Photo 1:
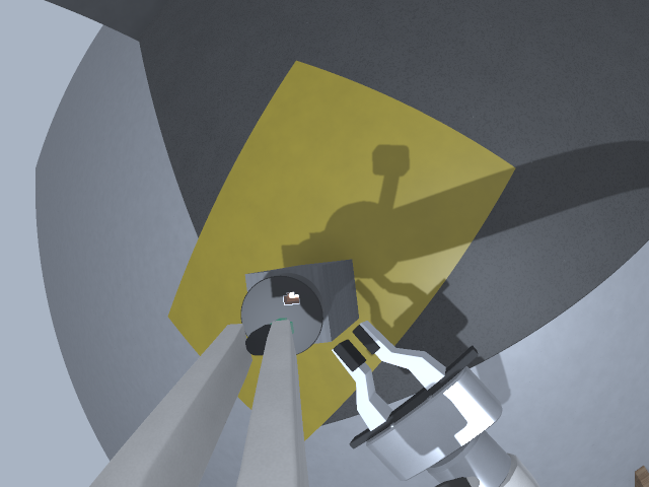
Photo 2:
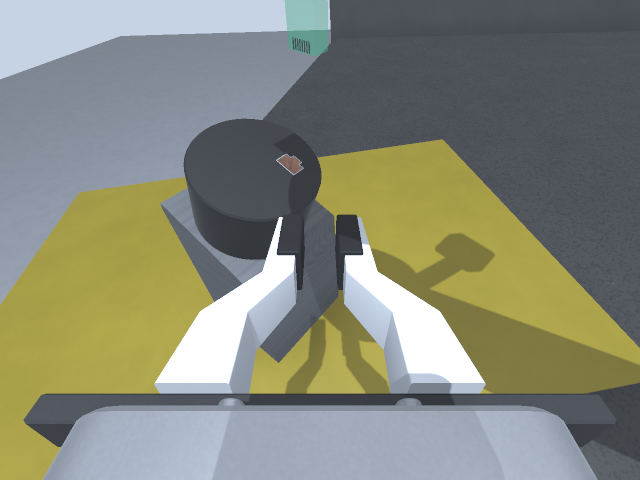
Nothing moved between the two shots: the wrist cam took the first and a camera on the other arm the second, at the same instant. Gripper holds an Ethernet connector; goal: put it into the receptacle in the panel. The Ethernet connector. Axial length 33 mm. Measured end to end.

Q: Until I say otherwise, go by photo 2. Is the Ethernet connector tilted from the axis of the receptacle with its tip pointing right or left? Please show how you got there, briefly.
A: Tip at [308, 50]
10 mm back along its center line: [306, 14]
If it were straight, that would be at [314, 17]
The difference has a component of 8.6 px left
At about 3.29 px/mm, that's 8.6 / 3.29 = 2.6 mm
Its rear end leans asin(2.6 / 10) = 15° that way, so its tip points right
Final answer: Right

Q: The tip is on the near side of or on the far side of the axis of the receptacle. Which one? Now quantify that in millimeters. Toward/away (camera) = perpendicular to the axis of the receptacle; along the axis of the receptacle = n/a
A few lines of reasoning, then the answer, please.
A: Tip at [308, 50], receptacle at [290, 164]
Gap along the axis ≈ 61.6 mm
Pushed straight in, it lands at [284, 173]
Its miss has a component of 10.7 px to the near side
Scale that way ≈ 1.45 px/mm
Offset = 10.7 / 1.45 = 7.4 mm
Final answer: 7.4 mm to the near side

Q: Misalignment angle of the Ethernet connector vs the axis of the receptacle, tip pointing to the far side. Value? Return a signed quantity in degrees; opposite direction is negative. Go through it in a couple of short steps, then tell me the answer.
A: Tip at [308, 50]
10 mm back along its center line: [306, 14]
If it were straight, that would be at [314, 17]
The difference has a component of 2.2 px to the far side
At about 1.54 px/mm, that's 2.2 / 1.54 = 1.4 mm
Its rear end leans asin(1.4 / 10) = 8° that way, so its tip points to the near side
Final answer: -8

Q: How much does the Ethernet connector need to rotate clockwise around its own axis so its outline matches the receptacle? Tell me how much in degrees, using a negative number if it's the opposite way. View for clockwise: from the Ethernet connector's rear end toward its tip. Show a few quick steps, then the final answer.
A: Across its tip, its midline runs from [295, 46] to [321, 54]
Matched to the receptacle, that would run from [295, 46] to [321, 54]
So it's rolled about 0°
Final answer: 0

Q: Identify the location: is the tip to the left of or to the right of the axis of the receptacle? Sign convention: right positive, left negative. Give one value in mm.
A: -1.9

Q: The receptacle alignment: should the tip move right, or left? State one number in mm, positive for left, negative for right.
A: -1.9
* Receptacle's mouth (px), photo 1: [291, 299]
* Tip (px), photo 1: [284, 327]
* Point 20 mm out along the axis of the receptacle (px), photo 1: [287, 303]
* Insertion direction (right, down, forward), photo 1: [0.01, 0.04, 1.00]
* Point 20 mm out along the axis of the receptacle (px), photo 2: [296, 134]
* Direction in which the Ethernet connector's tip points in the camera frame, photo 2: [0.02, 0.65, 0.76]
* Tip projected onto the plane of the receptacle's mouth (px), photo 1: [296, 308]
